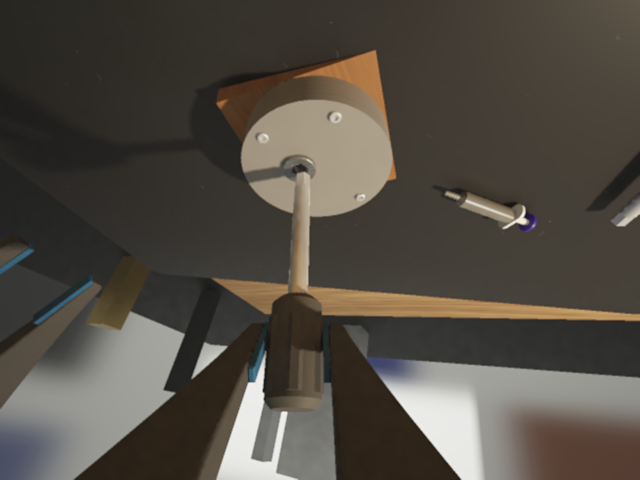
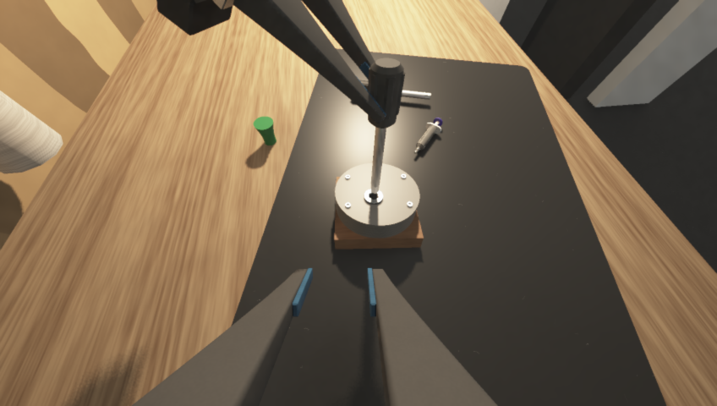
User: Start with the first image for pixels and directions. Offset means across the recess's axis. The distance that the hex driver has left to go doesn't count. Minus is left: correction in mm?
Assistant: -2.3 mm
